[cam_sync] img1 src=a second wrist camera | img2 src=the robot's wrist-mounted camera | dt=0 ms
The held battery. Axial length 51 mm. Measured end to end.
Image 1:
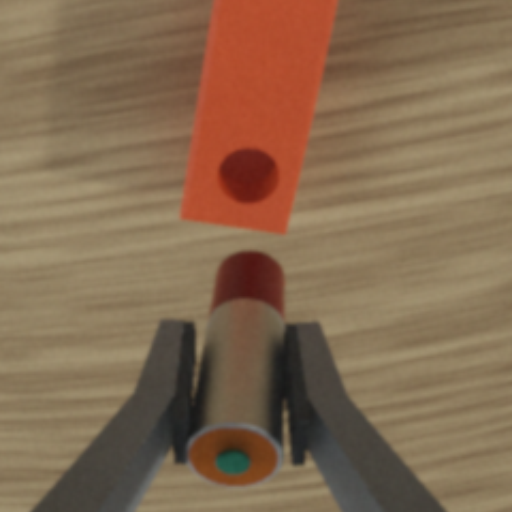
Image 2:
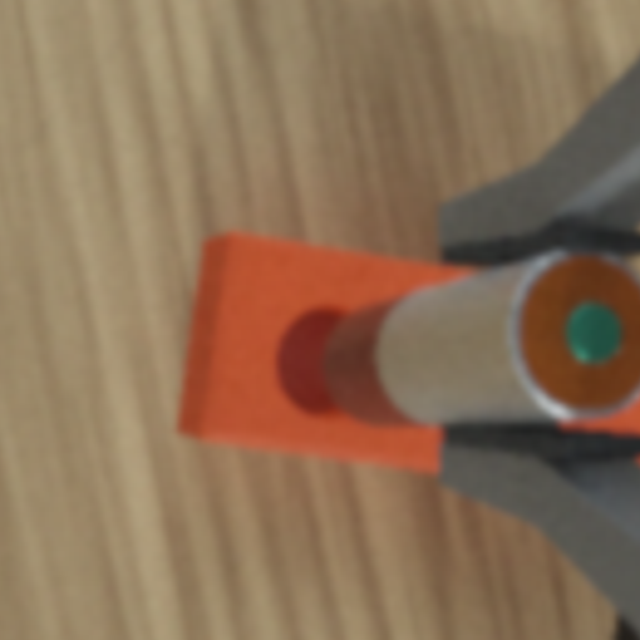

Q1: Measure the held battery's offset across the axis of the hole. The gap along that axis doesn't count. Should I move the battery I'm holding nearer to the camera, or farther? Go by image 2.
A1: I should move it farther.
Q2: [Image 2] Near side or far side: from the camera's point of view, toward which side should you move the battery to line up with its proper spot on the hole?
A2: Far side
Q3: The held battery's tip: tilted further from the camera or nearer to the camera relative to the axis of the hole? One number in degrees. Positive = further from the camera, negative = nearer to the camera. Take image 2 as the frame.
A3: -2
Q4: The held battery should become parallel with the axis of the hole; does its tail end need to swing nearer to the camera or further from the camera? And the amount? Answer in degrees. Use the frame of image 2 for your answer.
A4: Nearer, 2°
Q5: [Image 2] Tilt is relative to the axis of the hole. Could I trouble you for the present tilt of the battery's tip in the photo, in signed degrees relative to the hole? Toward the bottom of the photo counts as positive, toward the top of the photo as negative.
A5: +4°
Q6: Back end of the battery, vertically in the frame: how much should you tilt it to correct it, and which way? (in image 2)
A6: 4°, down
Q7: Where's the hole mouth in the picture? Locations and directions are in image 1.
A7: (248, 176)
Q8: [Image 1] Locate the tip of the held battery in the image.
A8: (250, 279)
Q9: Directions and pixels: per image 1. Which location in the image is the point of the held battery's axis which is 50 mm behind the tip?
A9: (233, 458)
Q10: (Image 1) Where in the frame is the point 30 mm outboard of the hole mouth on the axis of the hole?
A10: (251, 236)
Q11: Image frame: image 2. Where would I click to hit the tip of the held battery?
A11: (382, 365)
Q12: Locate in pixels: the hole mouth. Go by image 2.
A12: (331, 362)
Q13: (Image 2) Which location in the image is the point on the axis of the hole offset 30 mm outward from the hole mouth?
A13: (401, 365)
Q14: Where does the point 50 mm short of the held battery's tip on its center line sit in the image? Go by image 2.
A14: (590, 333)
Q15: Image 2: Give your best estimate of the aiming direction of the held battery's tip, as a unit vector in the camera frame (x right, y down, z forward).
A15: [-0.33, 0.07, 0.94]
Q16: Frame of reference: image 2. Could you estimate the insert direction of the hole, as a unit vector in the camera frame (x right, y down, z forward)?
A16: [-0.30, 0.00, 0.95]
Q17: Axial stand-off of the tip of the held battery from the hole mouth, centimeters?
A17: 3.87 cm
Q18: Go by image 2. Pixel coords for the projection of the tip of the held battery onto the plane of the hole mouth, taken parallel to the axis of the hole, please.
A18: (295, 362)
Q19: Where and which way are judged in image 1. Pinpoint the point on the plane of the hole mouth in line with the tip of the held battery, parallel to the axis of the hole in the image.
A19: (247, 194)
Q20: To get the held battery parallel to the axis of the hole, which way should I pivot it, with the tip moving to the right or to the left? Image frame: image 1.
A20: Left
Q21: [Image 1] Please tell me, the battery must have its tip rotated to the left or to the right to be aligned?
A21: To the left.
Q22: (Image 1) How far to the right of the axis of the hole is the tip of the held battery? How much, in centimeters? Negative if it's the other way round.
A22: -0.04
